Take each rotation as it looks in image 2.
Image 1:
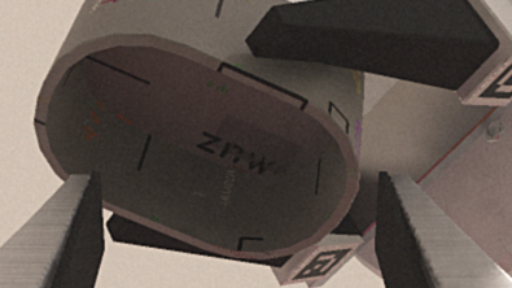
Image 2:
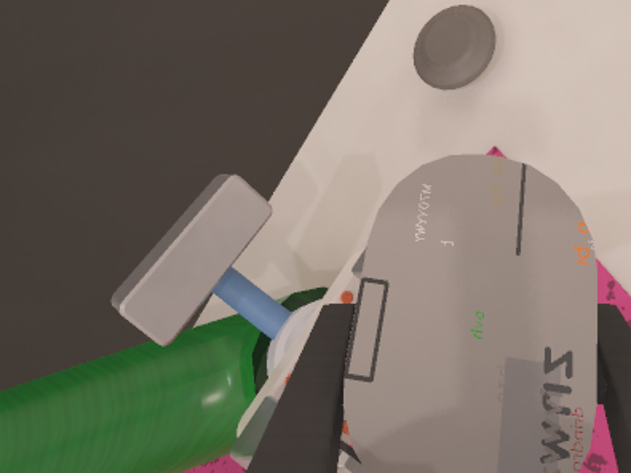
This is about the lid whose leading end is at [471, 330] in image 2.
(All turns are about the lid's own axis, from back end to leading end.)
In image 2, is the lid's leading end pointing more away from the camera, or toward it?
Away
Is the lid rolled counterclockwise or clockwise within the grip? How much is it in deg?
8.1 deg clockwise
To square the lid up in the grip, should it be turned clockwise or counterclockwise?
Counterclockwise
